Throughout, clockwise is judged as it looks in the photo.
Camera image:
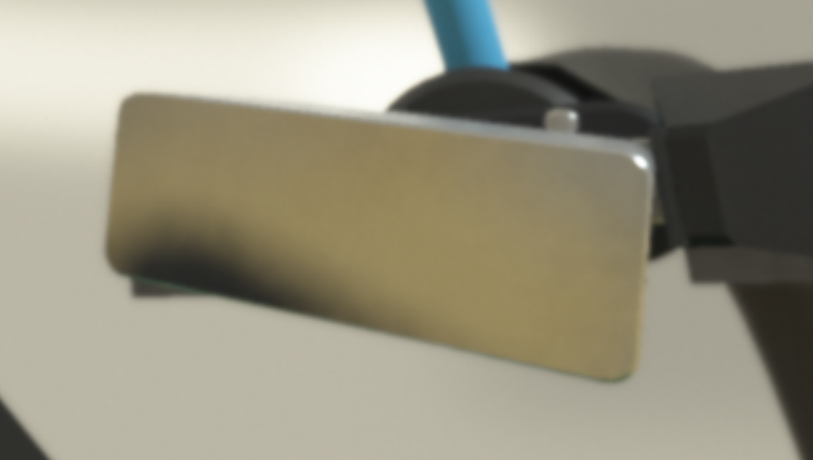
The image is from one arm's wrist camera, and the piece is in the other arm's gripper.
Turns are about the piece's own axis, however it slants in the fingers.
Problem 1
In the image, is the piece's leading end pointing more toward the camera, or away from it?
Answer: toward
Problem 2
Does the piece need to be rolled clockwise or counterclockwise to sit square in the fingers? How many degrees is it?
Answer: counterclockwise, 13 deg
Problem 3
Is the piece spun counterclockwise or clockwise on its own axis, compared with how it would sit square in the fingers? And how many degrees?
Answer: clockwise, 13 deg
